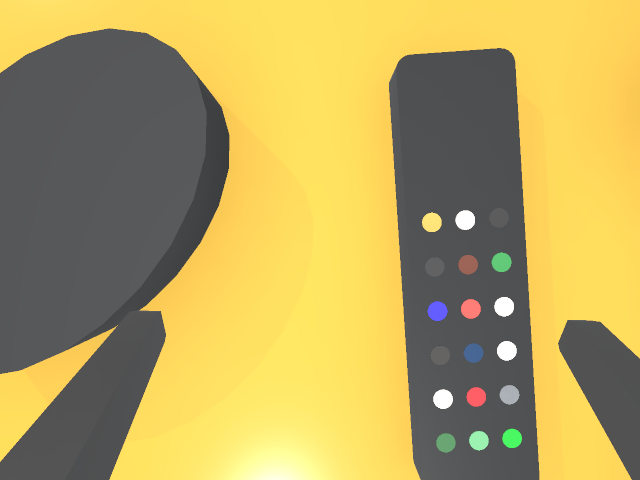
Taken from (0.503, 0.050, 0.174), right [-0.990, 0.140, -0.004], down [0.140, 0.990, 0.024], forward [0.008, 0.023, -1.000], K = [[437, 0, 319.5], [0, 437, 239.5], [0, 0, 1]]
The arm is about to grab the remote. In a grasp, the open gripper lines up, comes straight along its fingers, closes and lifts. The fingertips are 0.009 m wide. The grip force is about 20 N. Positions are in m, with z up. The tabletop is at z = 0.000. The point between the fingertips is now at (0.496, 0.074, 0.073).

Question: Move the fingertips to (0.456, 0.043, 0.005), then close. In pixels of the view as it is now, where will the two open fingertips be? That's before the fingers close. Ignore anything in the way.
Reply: (318, 191) and (560, 196)

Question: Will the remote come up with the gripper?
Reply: Yes
